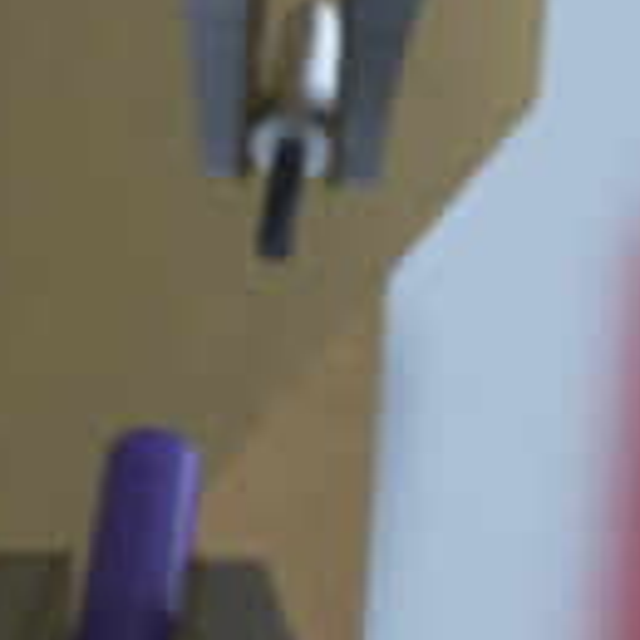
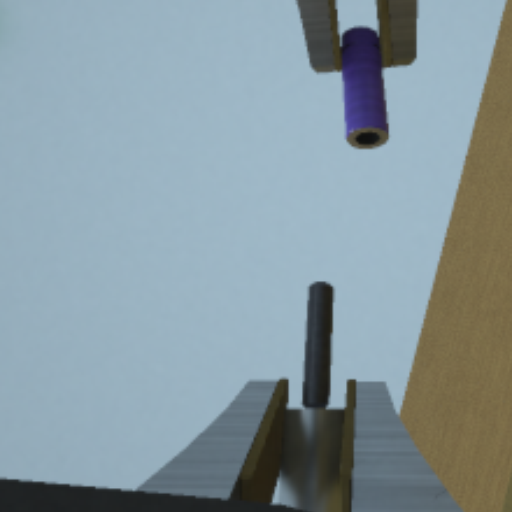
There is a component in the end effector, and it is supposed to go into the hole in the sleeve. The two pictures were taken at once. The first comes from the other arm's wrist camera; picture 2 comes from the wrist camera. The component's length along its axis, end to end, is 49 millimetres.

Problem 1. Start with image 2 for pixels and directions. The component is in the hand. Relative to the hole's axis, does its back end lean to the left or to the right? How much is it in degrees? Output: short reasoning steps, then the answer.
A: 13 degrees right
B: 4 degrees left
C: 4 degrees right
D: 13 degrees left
Tip at x=321, y=283
30 mm back along its center line: x=310, y=507
If it were straight, that would be at x=327, y=508
The difference has a component of 17.3 px to the left
At about 7.58 px/mm, that's 17.3 / 7.58 = 2.3 mm
Its back end leans asin(2.3 / 30) = 4° that way, so its tip points to the right
Answer: B
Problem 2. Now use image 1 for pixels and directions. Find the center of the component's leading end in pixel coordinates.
x=273, y=252
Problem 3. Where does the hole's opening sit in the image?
x=153, y=457
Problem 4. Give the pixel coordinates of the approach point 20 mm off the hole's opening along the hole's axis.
x=178, y=281
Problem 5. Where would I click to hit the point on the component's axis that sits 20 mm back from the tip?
x=292, y=138
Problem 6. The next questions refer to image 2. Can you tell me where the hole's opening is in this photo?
x=367, y=138
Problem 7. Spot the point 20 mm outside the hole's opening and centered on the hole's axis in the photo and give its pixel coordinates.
x=376, y=243
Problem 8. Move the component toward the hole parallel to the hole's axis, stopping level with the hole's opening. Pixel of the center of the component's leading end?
x=317, y=144
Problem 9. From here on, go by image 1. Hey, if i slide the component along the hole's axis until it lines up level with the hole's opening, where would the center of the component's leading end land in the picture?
x=263, y=470
